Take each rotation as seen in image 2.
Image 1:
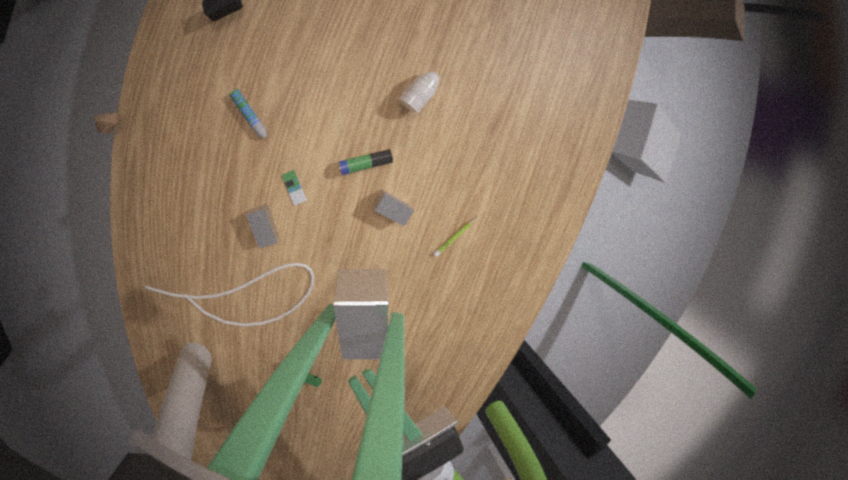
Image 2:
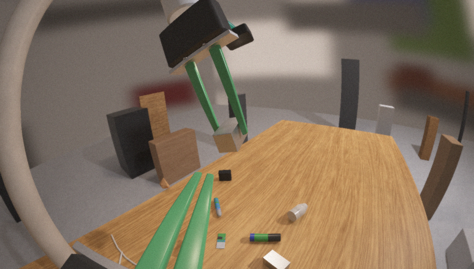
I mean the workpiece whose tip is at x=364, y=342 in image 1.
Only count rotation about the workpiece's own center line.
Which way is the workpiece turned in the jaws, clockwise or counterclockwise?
clockwise
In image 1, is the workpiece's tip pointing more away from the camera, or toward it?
away
